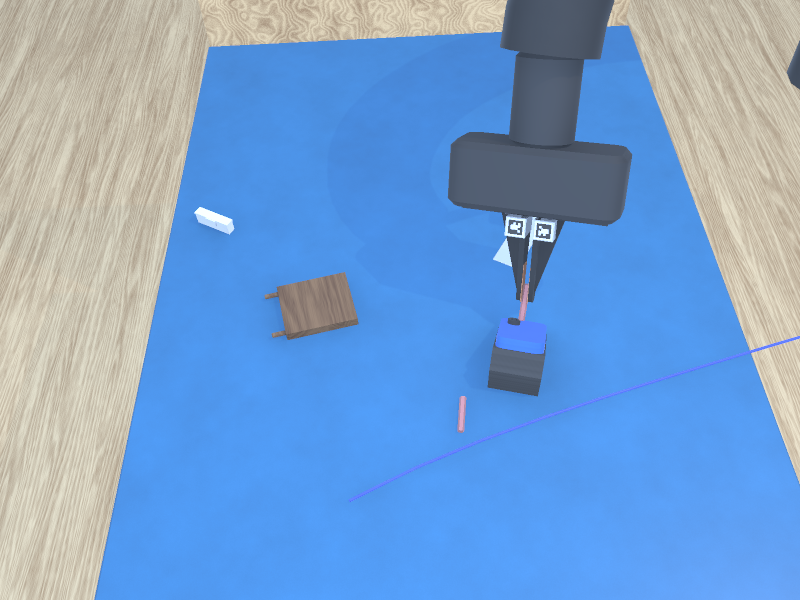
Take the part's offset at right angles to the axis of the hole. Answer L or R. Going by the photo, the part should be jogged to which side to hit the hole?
L
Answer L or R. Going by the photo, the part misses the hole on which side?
R
